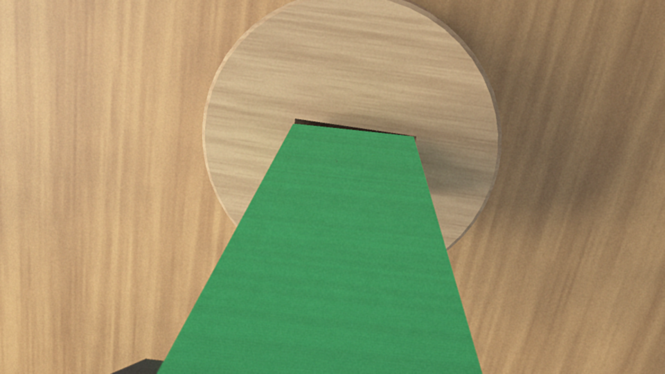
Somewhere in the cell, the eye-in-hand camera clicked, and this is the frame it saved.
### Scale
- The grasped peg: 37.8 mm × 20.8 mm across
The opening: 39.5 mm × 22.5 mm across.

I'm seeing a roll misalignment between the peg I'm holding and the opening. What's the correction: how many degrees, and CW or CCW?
2° CW
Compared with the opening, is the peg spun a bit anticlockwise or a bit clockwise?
anticlockwise
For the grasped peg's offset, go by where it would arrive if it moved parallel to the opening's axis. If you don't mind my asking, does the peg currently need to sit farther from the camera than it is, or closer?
farther
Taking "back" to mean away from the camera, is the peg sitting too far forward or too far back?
too far forward
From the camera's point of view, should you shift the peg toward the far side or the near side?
The far side
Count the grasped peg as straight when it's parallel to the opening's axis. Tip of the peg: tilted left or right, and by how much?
Left by 3°
